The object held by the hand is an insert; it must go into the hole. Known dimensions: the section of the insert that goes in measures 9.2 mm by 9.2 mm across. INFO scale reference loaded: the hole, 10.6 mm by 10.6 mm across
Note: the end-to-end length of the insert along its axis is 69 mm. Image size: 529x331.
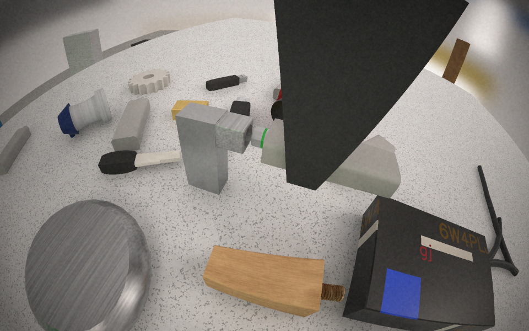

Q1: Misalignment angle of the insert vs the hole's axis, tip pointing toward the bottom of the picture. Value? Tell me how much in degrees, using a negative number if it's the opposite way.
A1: 0
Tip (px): [253, 135]
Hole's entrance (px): [248, 135]
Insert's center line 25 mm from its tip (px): [305, 149]
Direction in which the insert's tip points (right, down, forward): [-0.95, -0.27, 0.13]
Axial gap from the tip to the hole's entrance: 2.6 mm
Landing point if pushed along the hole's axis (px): [248, 134]
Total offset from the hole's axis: 0.5 mm
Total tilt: 0°
